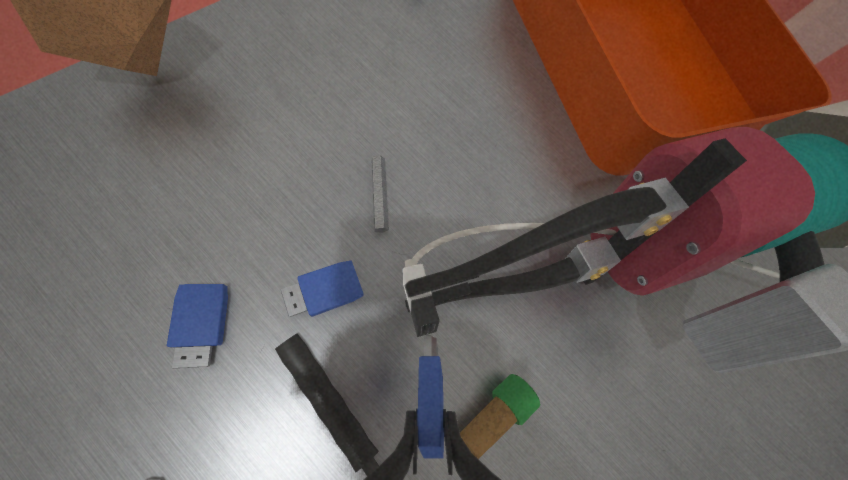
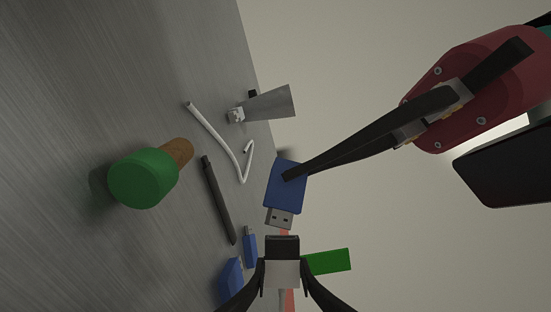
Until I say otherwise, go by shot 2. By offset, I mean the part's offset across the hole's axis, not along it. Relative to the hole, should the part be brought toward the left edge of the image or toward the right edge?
It should be brought toward the right edge.
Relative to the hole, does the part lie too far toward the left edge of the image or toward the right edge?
It lies too far toward the left edge.
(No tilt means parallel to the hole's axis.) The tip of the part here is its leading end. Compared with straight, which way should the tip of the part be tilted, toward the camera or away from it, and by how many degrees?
Away from the camera, 17°
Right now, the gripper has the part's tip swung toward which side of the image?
Left
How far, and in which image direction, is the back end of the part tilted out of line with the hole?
12° to the right
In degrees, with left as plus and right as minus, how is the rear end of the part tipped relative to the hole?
-12°
